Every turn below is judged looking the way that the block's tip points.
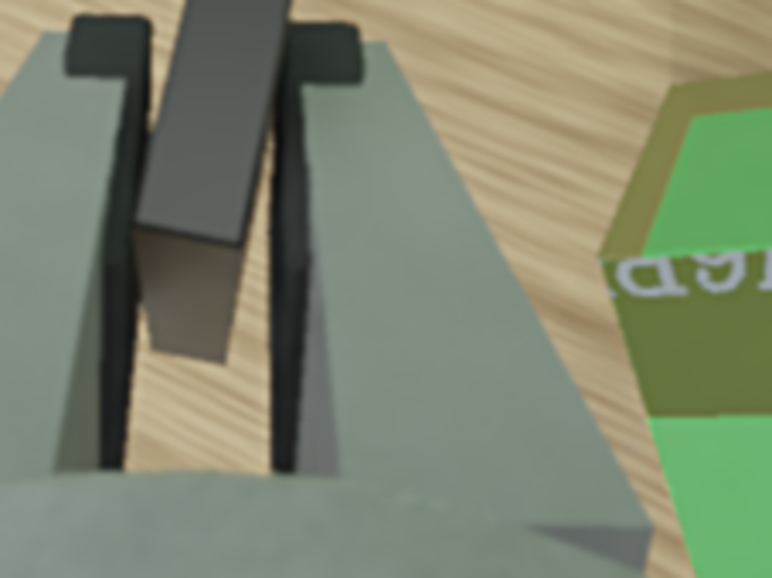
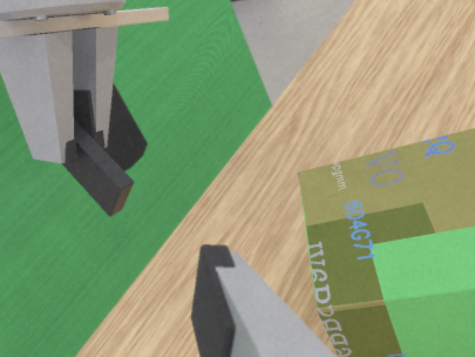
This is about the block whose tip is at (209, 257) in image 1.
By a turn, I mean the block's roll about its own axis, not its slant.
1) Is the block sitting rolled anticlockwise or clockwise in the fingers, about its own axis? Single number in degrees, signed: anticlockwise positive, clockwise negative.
-9.9
